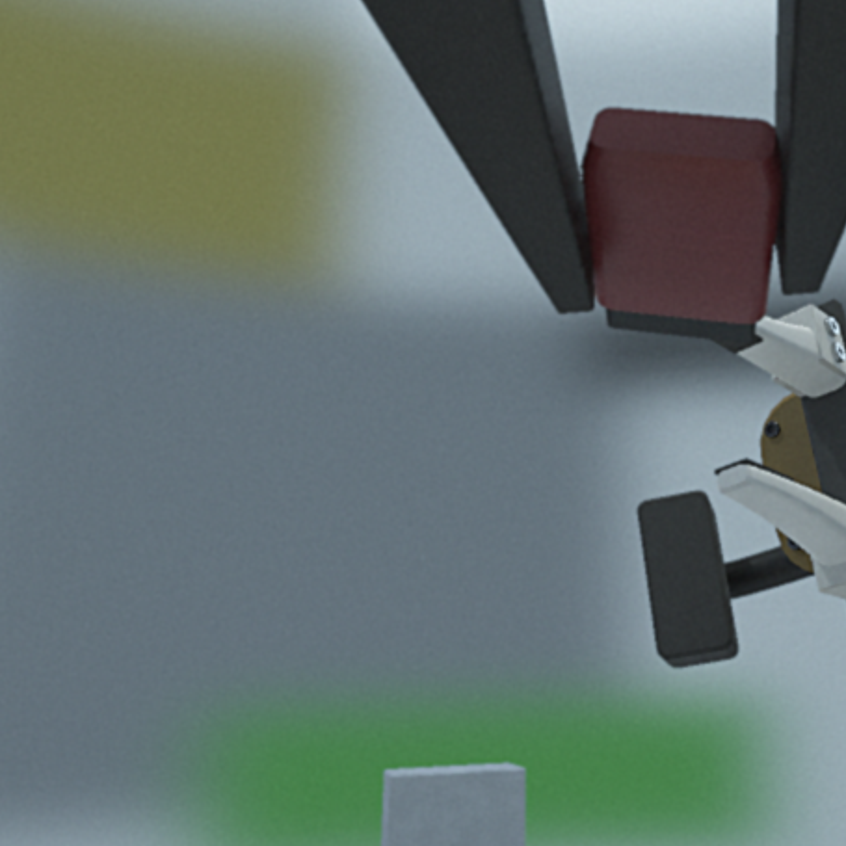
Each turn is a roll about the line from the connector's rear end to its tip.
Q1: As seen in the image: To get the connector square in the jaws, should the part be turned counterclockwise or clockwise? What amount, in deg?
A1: 11° counterclockwise
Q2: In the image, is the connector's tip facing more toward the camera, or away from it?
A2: Away
